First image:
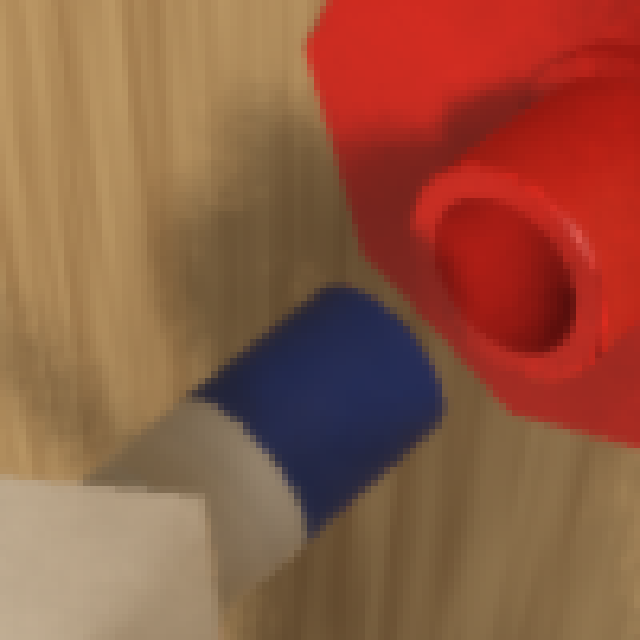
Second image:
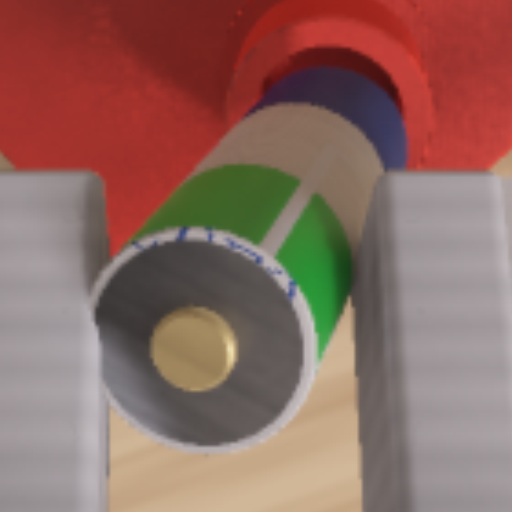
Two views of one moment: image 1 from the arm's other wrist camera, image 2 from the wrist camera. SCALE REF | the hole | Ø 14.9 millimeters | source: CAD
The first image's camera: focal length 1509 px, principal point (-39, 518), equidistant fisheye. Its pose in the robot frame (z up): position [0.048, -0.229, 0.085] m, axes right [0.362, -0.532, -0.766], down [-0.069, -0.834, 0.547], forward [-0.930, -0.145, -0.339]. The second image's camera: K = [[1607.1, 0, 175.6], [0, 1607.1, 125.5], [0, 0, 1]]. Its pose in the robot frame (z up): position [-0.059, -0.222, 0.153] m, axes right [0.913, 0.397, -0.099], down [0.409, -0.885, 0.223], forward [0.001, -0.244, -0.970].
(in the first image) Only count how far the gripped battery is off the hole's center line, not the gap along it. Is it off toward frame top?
Yes
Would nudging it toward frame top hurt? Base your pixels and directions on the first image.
Yes
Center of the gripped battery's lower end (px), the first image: (379, 357)
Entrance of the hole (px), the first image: (503, 277)
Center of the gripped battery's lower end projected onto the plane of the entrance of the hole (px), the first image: (493, 266)
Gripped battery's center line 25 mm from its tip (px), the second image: (275, 224)
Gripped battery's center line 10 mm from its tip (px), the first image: (290, 432)
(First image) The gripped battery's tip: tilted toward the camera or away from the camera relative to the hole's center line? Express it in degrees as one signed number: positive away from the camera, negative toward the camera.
-8.3
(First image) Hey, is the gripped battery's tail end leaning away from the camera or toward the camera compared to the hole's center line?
Away
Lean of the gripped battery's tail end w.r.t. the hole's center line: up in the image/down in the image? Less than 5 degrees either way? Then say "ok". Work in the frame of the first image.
ok
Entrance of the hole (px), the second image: (328, 120)
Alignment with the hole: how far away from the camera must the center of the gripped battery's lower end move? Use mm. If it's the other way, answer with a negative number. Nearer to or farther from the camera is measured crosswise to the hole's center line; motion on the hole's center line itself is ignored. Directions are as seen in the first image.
-0.2
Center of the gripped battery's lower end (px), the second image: (327, 145)
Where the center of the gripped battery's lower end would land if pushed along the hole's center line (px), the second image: (328, 108)
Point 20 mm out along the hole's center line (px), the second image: (326, 171)
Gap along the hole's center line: 15.4 mm
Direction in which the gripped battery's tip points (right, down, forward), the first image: [0.77, -0.60, 0.20]
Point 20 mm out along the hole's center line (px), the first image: (352, 398)
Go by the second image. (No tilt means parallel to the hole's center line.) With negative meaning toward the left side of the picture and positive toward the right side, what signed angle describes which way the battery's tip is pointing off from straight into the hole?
+8.5°
